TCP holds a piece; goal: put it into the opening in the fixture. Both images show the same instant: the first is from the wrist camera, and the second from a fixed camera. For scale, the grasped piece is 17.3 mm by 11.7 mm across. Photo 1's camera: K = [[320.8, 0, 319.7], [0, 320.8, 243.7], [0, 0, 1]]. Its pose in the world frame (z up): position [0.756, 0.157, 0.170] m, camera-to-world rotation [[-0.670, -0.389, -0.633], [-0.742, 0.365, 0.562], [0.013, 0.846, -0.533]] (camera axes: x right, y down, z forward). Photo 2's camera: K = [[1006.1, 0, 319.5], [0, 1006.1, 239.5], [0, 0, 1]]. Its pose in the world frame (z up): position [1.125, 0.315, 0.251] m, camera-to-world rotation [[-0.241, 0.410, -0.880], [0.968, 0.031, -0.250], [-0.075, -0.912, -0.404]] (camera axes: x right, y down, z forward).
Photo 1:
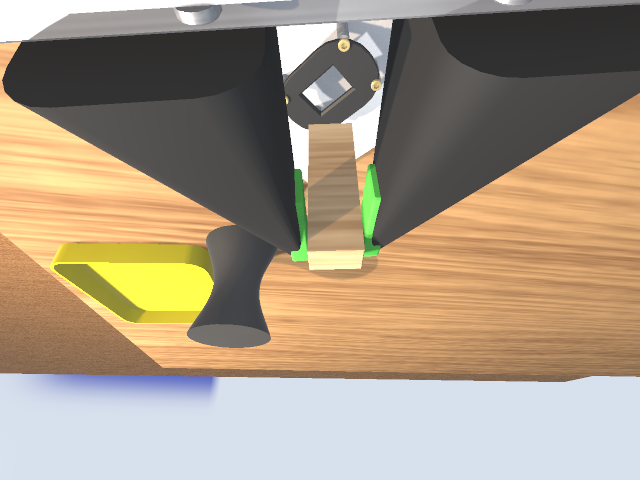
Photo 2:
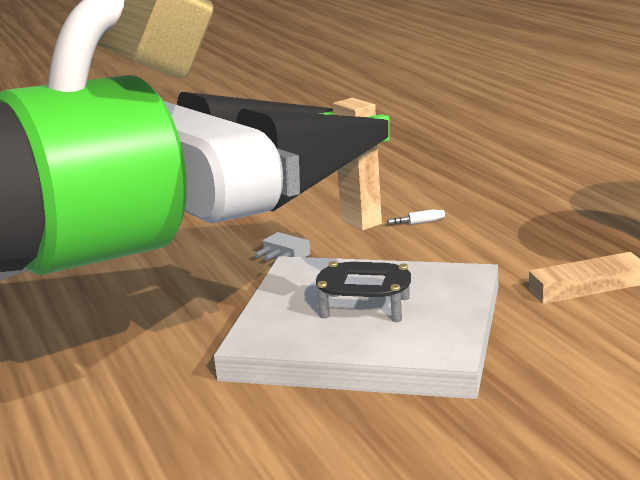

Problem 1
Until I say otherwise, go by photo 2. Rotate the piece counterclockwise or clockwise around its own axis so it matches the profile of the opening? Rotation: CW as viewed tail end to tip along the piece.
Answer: counterclockwise
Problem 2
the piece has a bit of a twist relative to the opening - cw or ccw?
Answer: cw
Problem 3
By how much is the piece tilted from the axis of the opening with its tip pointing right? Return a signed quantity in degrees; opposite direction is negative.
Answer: 0
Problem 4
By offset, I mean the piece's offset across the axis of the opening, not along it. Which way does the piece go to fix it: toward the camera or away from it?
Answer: Toward the camera, 1.0 mm.
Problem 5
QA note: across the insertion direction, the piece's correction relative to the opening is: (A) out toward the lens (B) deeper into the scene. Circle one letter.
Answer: A
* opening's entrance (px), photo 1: (326, 92)
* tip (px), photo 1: (330, 135)
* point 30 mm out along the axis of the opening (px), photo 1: (328, 135)
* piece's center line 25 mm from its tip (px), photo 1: (332, 179)
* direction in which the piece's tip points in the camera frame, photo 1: [-0.01, -0.85, 0.53]
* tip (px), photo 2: (361, 222)
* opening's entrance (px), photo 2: (364, 277)
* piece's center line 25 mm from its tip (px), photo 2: (358, 174)
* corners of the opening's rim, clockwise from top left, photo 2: (348, 270), (386, 271), (381, 284), (342, 282)
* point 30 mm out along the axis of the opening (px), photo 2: (360, 221)
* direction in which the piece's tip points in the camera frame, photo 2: [0.08, 0.91, 0.40]
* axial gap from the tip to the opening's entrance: 29.1 mm
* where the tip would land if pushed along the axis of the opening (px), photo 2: (364, 276)
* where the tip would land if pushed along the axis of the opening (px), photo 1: (328, 93)
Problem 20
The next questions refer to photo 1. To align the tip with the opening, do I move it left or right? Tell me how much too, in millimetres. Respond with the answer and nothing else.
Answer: left, 0.7 mm
